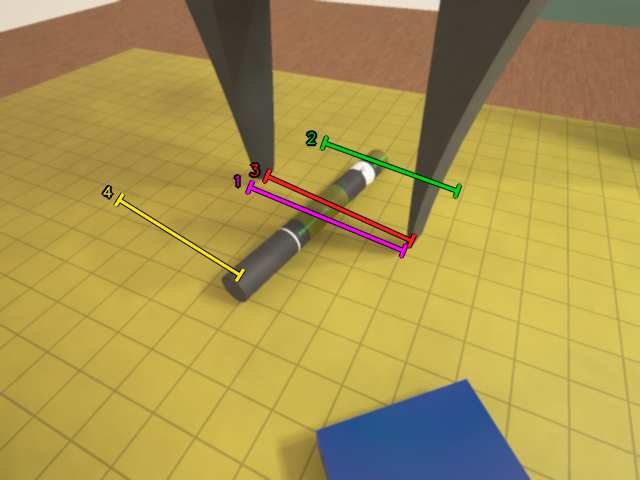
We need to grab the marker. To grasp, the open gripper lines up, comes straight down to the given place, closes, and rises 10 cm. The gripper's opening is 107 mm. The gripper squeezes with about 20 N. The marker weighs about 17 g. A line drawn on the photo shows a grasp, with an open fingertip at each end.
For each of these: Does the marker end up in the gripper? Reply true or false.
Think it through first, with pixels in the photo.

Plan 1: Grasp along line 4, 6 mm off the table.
Open fingertips: (119, 199) and (239, 275)
Way in: a finger hits the marker at (247, 257).
Answer: false
